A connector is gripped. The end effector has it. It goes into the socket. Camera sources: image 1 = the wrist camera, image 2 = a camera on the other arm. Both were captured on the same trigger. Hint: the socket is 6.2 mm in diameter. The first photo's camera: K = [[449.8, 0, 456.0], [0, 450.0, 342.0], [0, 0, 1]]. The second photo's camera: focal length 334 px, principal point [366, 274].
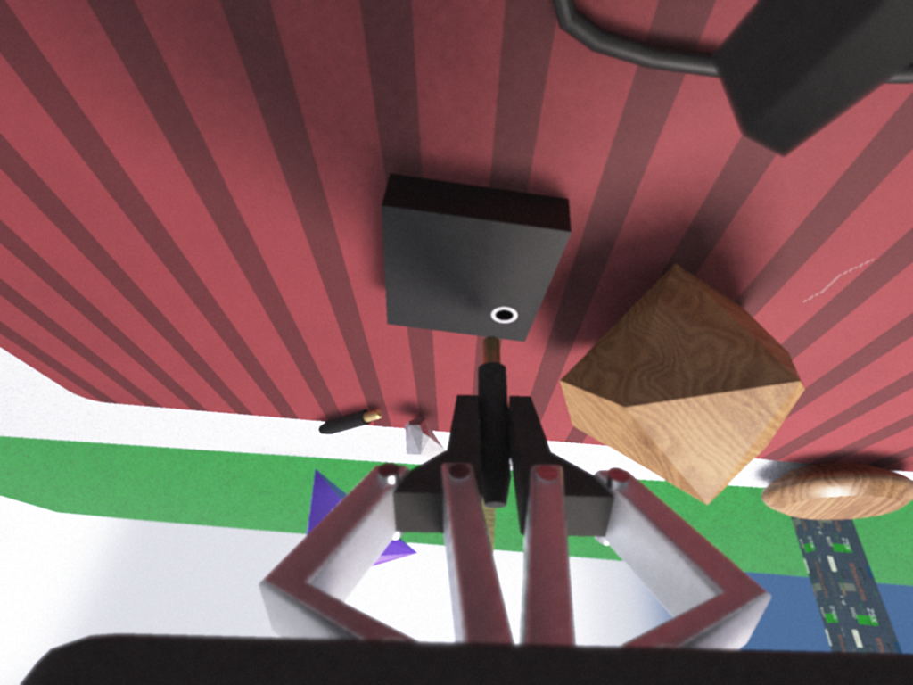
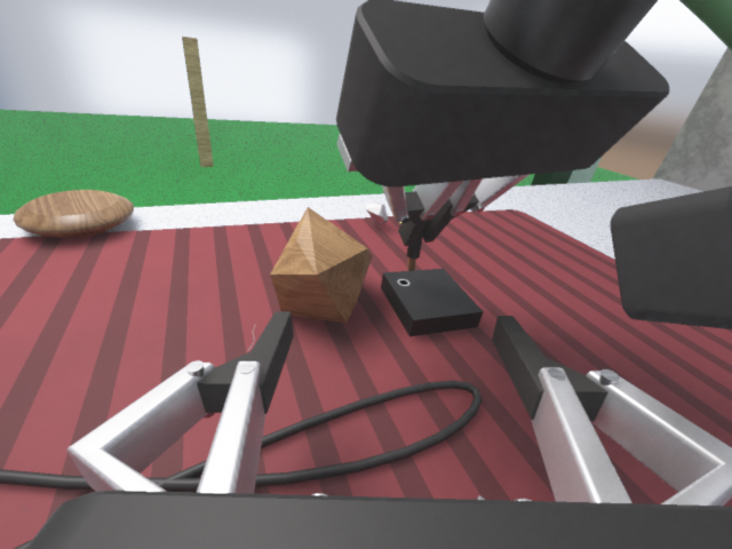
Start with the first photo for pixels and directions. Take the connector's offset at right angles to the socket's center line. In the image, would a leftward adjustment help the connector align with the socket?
No
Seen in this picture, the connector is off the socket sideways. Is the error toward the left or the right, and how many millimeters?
Toward the left, 3.9 mm
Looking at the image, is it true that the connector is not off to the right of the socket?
Yes
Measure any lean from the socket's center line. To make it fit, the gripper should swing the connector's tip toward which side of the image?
Right
